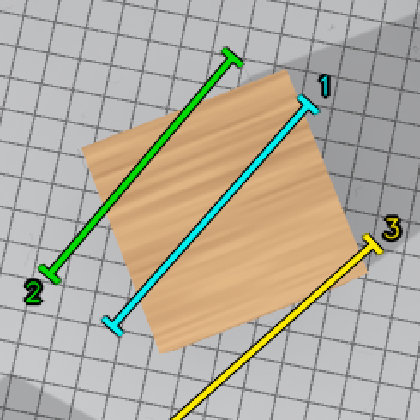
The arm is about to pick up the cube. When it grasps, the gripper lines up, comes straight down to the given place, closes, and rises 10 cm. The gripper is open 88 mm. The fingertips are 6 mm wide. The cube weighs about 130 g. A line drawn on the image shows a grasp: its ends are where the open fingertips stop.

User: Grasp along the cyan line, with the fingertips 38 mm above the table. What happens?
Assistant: It's held firmly, and lifts cleanly.
